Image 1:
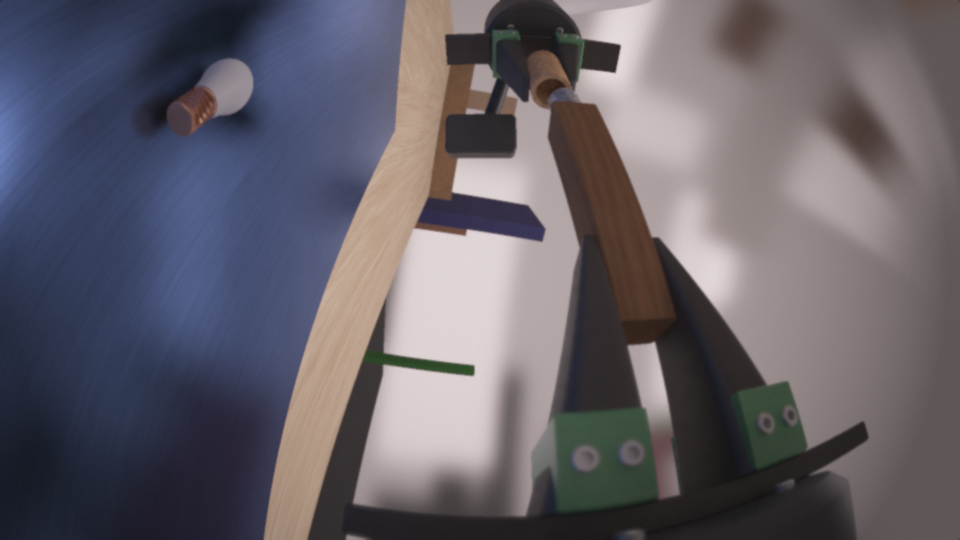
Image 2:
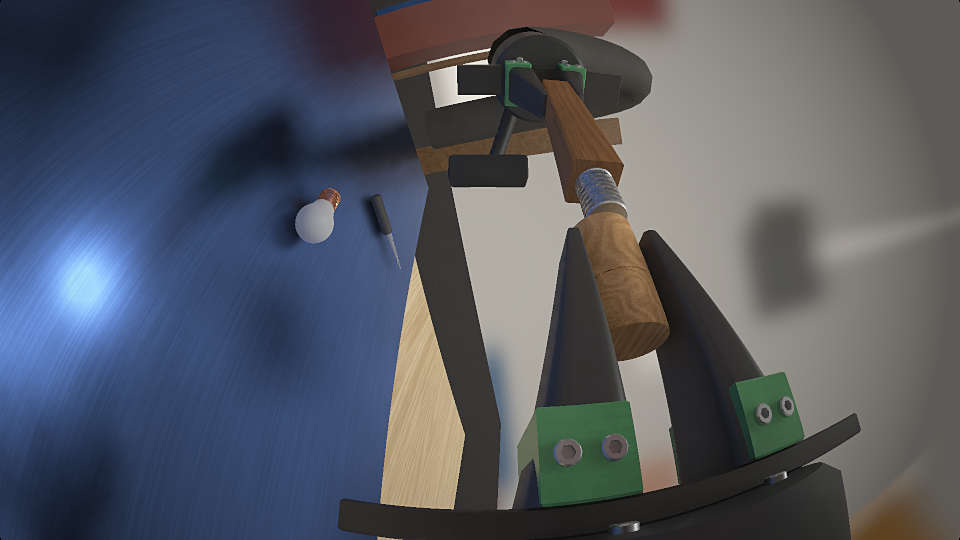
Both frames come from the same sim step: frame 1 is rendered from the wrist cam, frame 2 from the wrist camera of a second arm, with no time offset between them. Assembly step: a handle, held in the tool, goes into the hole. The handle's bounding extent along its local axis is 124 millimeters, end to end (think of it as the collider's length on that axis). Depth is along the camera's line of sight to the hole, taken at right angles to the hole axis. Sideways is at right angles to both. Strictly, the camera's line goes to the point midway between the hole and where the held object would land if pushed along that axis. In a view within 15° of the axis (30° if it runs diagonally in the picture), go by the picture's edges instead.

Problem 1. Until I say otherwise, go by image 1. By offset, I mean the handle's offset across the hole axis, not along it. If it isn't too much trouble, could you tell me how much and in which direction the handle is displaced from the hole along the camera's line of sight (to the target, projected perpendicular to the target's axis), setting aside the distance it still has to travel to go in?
3 mm away from the camera
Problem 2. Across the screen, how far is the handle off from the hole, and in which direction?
4 mm to the right
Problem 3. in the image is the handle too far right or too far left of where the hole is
too far right
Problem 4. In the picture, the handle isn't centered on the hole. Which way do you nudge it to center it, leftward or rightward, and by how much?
Leftward, 4 mm
